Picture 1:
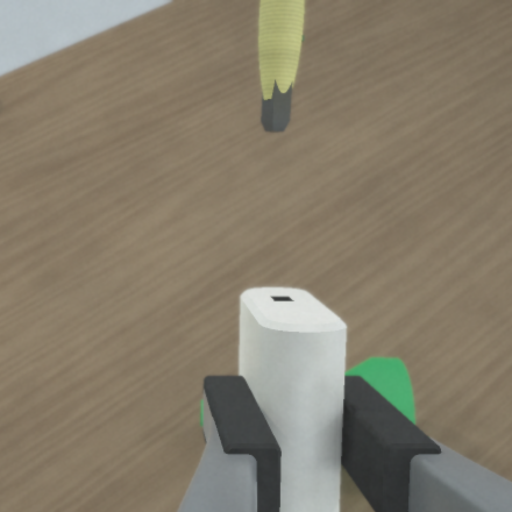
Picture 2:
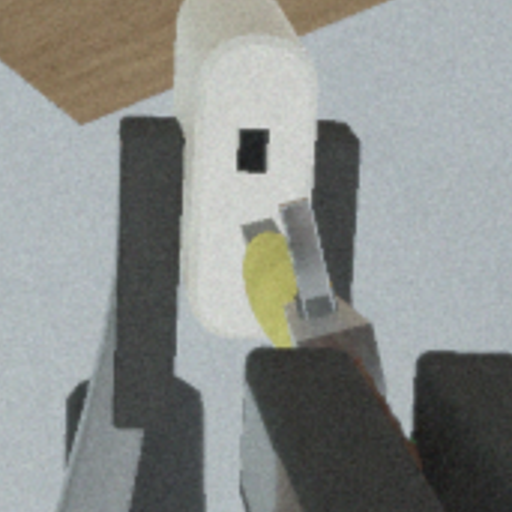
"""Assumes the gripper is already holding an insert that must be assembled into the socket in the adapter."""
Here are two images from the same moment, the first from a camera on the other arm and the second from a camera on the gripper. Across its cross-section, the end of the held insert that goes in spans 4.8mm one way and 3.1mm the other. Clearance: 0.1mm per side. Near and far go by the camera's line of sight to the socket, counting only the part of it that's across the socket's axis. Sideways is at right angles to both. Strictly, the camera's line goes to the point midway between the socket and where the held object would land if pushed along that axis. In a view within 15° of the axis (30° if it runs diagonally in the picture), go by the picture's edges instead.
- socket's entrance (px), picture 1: [281, 298]
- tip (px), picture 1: [274, 131]
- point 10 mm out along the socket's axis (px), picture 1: [283, 241]
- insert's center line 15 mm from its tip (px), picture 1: [280, 39]
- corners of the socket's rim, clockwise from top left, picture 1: [269, 296], [288, 296], [294, 301], [274, 301]
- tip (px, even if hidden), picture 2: [259, 239]
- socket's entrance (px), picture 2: [252, 150]
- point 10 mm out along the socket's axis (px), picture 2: [262, 174]
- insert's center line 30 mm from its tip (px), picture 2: [313, 336]
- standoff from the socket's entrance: 29 mm
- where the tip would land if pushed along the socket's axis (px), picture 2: [231, 162]
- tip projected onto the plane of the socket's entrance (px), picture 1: [270, 299]

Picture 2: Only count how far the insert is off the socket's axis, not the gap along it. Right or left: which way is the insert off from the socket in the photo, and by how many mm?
Left, 3 mm

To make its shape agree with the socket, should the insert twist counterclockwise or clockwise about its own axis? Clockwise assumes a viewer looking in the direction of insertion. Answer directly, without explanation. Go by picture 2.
clockwise

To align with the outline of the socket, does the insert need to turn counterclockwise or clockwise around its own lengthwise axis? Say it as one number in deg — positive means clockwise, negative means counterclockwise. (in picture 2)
16

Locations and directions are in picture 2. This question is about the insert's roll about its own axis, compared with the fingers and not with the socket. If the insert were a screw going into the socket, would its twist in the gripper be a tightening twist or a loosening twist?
It would be a loosening twist of 16 degrees.

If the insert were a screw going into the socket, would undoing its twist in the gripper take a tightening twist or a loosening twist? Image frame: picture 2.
It would take a tightening twist of 16 degrees.

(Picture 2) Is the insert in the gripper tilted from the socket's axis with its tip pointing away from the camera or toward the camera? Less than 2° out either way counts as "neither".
neither

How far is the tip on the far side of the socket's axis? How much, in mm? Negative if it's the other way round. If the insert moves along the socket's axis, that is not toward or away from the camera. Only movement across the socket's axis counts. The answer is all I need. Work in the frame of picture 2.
0

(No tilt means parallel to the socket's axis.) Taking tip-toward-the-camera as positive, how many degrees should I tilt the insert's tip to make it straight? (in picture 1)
-3 degrees
